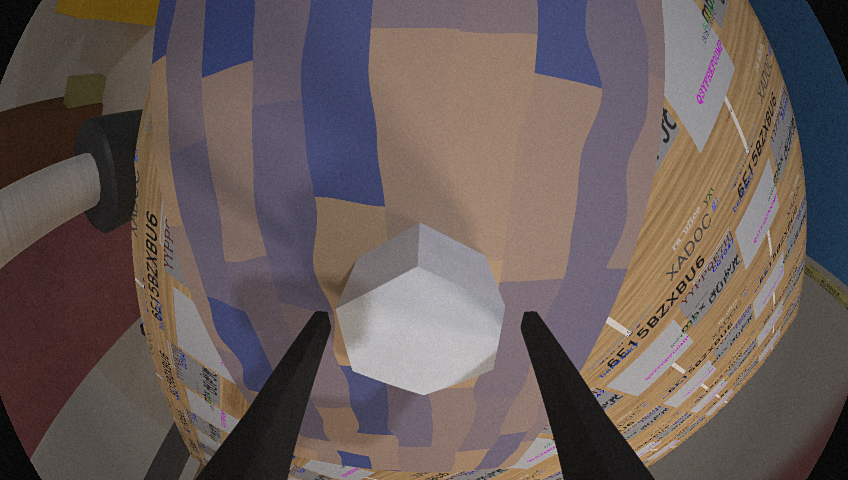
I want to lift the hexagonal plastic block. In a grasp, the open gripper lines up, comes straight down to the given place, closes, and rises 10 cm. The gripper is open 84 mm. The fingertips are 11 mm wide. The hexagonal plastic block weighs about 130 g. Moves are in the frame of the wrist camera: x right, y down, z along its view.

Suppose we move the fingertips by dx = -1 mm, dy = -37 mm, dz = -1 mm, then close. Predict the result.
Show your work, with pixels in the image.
Open fingertips: (323, 235) and (522, 235)
Their height above the table: 19 mm
Way in: clear.
The fingers overlap it by 23 mm from their tips.
They meet a corner or a slope.
That's too steep for friction to hold.
Answer: It slips out as the fingers close.

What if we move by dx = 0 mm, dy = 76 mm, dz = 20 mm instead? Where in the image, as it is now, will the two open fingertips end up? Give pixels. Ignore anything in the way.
(353, 430) and (497, 430)

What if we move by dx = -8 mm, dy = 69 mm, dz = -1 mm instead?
(328, 440) and (492, 444)
